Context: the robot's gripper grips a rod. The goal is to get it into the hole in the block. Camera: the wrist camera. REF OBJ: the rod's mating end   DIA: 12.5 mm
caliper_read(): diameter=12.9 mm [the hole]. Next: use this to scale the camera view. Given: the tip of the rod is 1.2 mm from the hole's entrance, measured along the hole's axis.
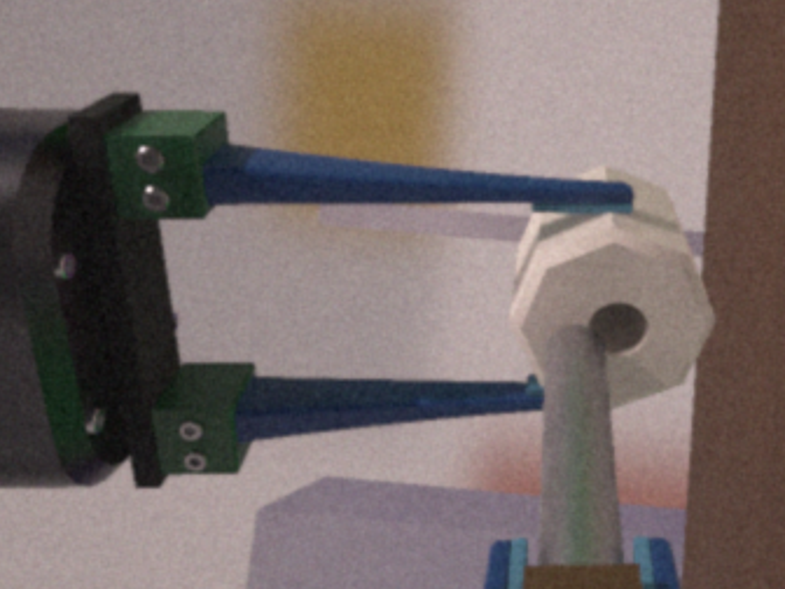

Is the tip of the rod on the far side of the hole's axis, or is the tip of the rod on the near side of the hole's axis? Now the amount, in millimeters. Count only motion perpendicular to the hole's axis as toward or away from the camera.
Far side, 4 mm
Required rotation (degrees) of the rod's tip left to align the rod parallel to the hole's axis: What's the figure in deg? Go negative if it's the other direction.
0
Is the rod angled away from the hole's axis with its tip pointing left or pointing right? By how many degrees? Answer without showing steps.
0°
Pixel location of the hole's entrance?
[617, 329]
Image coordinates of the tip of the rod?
[575, 350]
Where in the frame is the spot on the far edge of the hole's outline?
[619, 356]
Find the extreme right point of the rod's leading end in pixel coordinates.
[605, 348]
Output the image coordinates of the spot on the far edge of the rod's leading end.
[577, 376]
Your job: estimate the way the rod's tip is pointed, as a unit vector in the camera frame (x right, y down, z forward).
[-0.01, -0.37, 0.93]
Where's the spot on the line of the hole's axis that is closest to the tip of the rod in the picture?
[618, 332]
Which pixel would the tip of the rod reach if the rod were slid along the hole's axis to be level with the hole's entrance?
[575, 347]
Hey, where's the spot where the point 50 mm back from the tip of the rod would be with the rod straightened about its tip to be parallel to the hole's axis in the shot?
[579, 516]
